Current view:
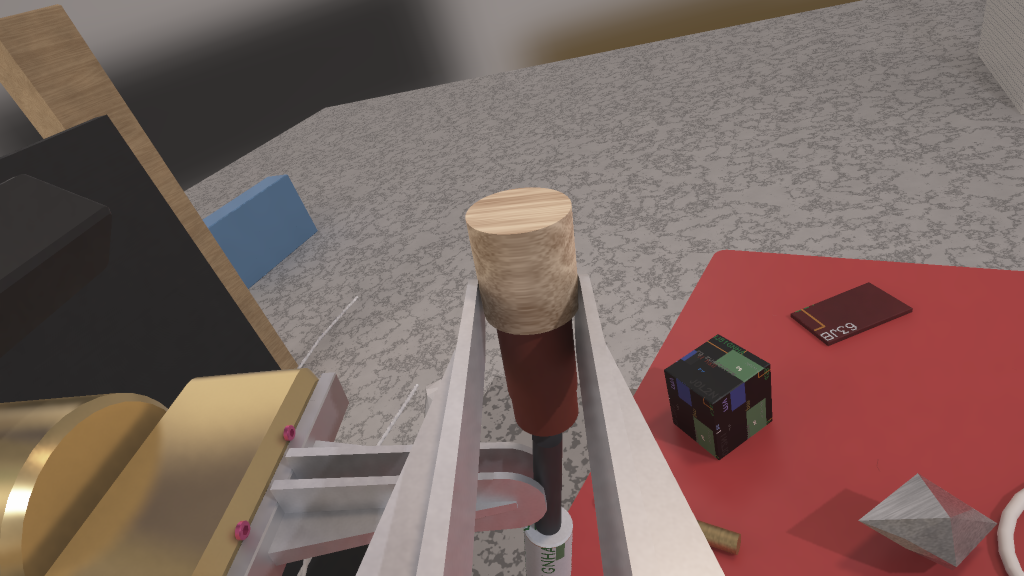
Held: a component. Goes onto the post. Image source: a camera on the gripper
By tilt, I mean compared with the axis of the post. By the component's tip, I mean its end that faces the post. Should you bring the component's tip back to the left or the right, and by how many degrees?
The left, 5°

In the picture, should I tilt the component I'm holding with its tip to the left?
Yes

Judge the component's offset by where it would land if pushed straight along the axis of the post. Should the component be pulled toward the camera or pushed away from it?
pulled

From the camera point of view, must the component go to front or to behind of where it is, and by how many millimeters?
To front, 2 mm

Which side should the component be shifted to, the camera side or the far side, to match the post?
The camera side, 2 mm.
